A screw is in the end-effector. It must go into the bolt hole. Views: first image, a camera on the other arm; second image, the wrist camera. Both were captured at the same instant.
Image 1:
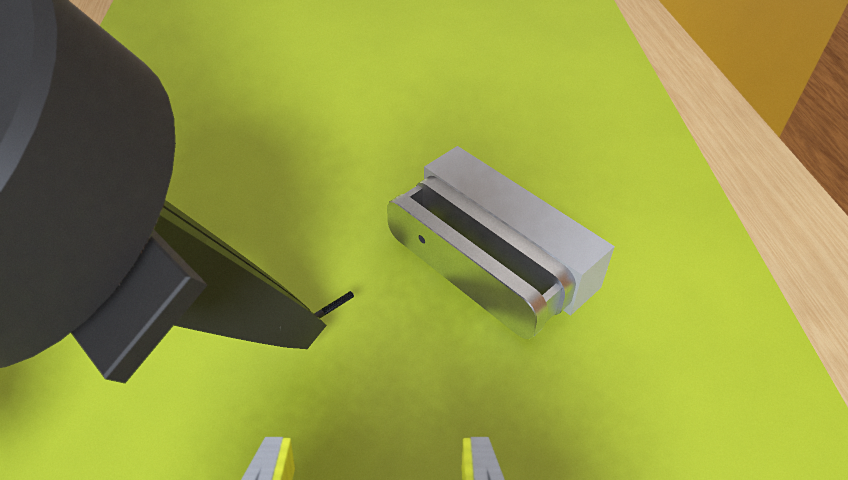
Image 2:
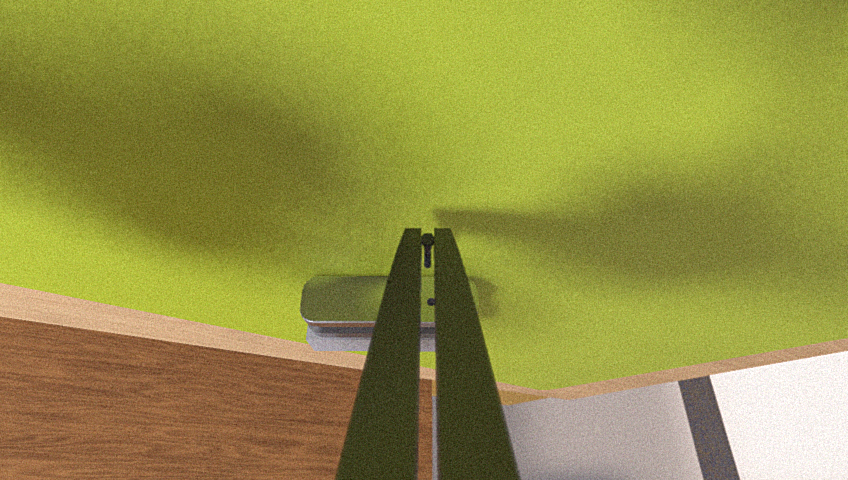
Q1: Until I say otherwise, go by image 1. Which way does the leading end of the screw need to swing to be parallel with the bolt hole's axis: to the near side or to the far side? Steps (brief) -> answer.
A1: Leading end at [351, 294]
10 mm back along its center line: [331, 306]
If it were straight, that would be at [331, 308]
The difference has a component of 0.8 px to the near side
At about 0.82 px/mm, that's 0.8 / 0.82 = 1.0 mm
Its back end leans asin(1.0 / 10) = 6° that way, so its leading end points to the far side
So: Near side
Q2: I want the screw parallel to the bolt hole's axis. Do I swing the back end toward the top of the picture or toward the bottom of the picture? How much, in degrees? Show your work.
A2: Leading end at [351, 294]
10 mm back along its center line: [331, 306]
If it were straight, that would be at [331, 308]
The difference has a component of 1.2 px toward the top of the picture
At about 2.58 px/mm, that's 1.2 / 2.58 = 0.5 mm
Its back end leans asin(0.5 / 10) = 3° that way, so its leading end points toward the bottom of the picture
So: 3 degrees down
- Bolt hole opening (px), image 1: [421, 239]
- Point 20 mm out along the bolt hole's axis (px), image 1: [386, 263]
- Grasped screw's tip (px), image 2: [427, 265]
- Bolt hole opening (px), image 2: [431, 301]
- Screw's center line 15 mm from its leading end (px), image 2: [427, 251]
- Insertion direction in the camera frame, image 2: [-0.02, 0.48, 0.88]
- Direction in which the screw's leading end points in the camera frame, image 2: [0.00, 0.38, 0.93]
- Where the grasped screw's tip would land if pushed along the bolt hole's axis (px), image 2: [426, 301]
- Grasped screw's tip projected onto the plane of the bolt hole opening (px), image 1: [425, 242]
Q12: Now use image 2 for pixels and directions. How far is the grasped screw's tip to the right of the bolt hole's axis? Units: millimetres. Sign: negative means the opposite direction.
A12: -2.3
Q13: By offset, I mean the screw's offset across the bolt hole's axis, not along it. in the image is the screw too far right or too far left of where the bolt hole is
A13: too far left
